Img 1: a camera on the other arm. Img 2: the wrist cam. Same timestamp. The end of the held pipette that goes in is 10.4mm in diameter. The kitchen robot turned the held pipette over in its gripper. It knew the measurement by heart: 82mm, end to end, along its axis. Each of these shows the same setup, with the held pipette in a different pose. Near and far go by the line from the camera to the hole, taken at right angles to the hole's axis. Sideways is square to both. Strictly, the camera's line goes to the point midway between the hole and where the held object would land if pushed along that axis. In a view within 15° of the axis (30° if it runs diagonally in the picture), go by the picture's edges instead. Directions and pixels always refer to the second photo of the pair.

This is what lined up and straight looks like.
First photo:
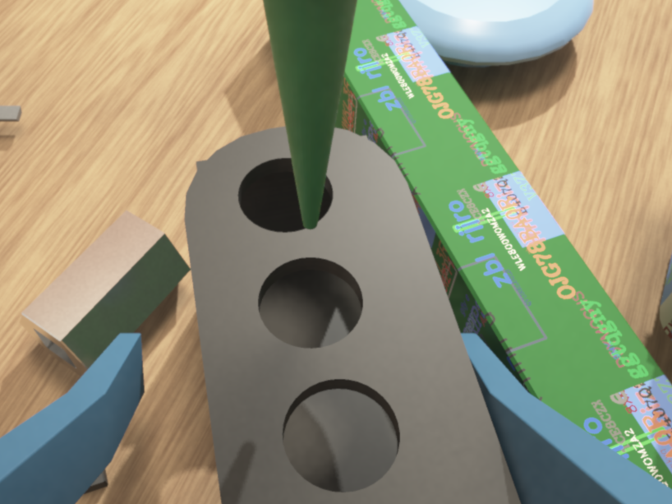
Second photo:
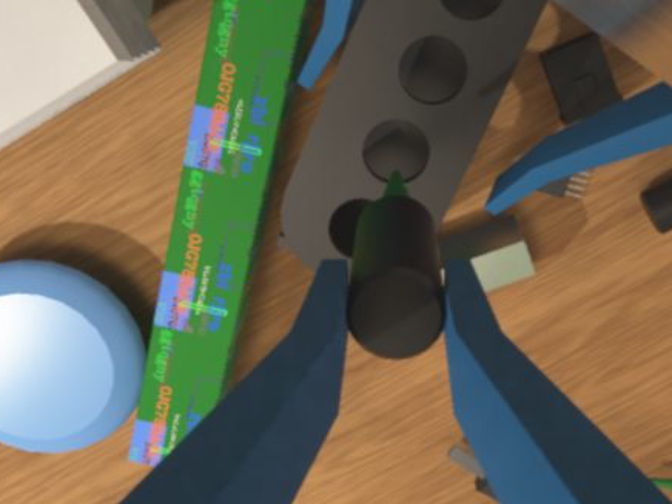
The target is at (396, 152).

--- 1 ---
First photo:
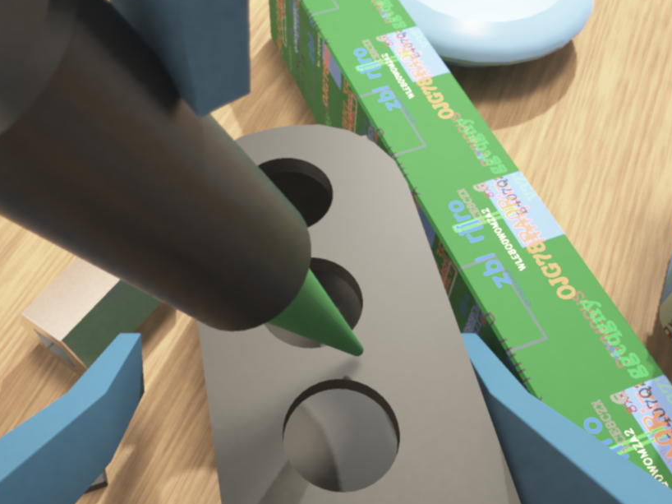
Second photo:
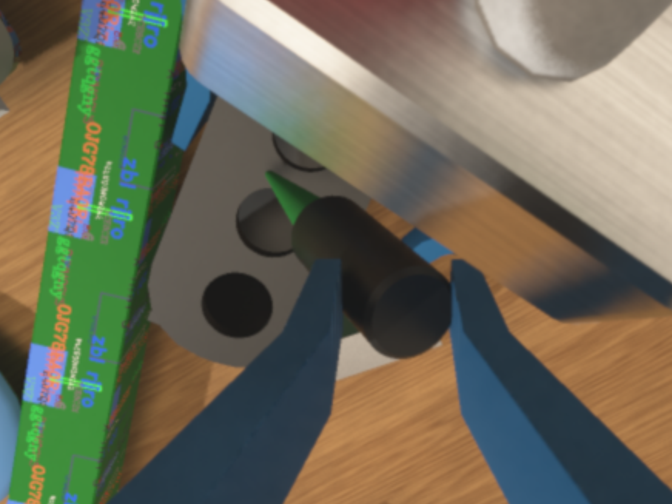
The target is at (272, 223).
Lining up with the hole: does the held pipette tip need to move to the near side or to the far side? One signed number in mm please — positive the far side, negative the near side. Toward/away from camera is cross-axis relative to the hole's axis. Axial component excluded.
12.0

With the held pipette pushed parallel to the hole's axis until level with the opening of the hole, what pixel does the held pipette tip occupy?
(271, 170)

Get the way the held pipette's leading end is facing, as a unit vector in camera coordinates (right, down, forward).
[-0.40, -0.28, 0.87]

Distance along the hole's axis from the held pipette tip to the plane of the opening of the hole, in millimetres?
3.4 mm

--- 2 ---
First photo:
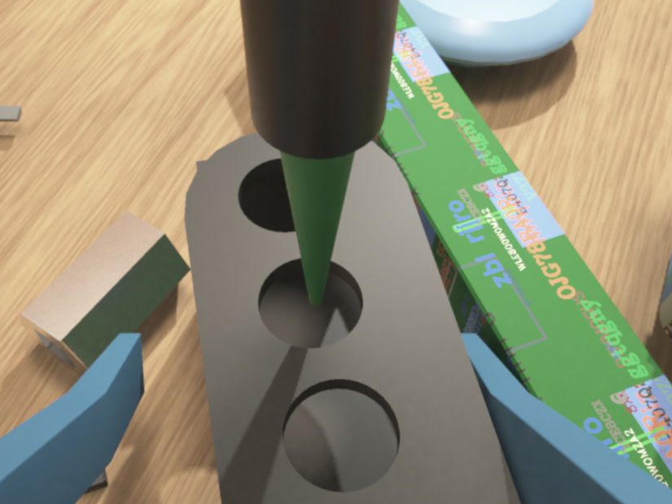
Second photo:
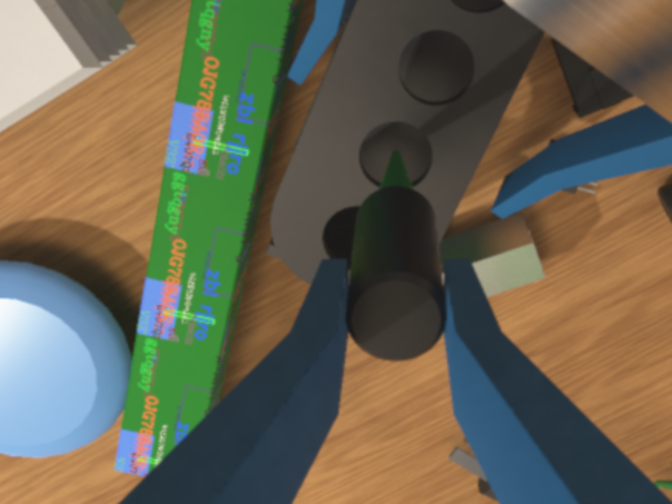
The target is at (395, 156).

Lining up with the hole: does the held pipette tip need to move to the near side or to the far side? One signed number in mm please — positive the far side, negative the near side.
1.7

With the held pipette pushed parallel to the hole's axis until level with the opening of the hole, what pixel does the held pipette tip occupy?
(396, 150)

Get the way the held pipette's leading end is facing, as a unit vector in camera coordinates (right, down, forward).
[0.00, -0.35, 0.94]

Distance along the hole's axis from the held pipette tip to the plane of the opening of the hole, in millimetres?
2.7 mm

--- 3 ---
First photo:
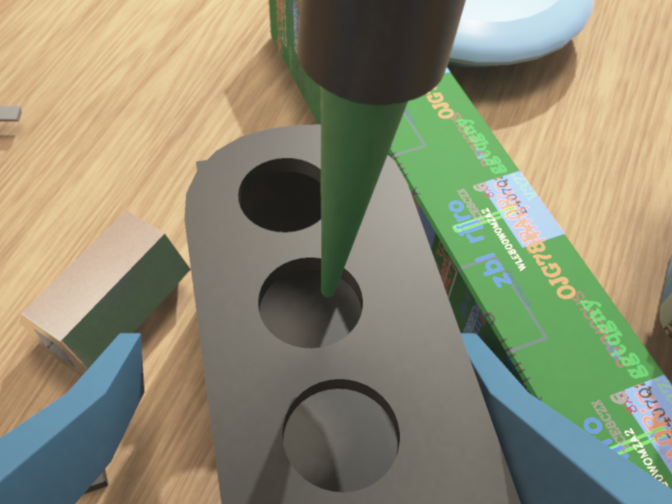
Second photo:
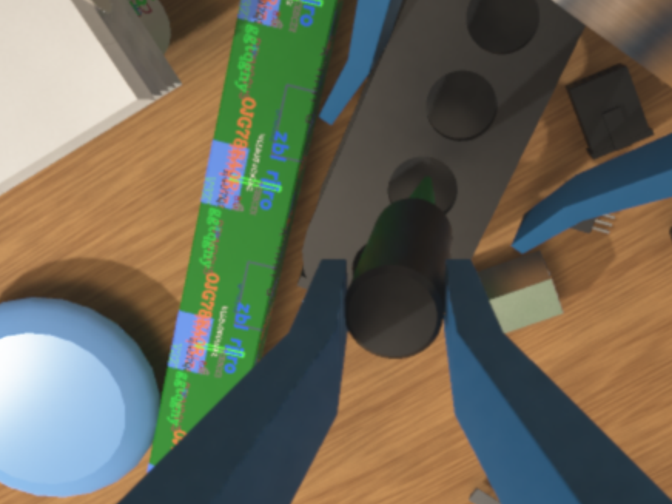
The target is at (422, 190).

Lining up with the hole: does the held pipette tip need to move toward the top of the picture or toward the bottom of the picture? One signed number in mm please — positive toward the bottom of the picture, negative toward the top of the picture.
5.8

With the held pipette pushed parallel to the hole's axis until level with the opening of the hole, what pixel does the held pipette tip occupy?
(425, 168)

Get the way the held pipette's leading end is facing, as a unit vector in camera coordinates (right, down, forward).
[0.10, -0.26, 0.96]

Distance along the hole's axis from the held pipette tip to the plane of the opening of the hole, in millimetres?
11.8 mm
